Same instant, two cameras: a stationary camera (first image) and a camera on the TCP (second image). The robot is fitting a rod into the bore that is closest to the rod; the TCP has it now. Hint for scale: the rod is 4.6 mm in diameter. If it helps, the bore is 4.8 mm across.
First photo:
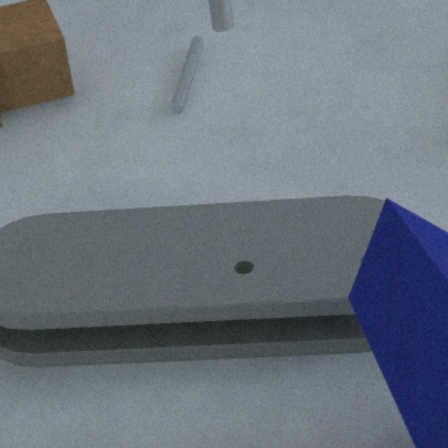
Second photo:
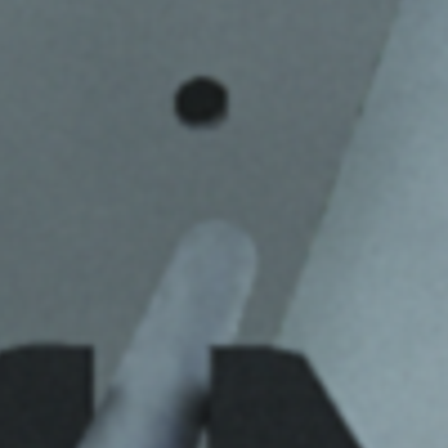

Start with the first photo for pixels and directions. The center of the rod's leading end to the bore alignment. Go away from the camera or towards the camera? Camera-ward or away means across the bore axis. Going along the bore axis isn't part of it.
towards
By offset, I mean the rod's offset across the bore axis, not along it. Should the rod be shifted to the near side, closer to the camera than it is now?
Yes
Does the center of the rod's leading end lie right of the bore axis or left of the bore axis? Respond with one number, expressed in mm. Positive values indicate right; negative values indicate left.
-0.5
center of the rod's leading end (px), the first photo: (223, 27)
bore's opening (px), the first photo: (243, 267)
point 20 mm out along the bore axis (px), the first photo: (238, 202)
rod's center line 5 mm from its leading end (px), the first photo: (220, 4)
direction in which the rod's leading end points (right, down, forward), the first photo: [0.15, 0.84, 0.52]
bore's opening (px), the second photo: (201, 104)
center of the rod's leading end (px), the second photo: (217, 259)
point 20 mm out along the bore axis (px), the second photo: (214, 141)
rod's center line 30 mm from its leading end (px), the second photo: (157, 406)
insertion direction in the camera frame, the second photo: [0.00, -0.23, 0.97]
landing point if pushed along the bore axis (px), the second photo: (175, 102)
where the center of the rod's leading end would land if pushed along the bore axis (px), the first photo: (241, 261)
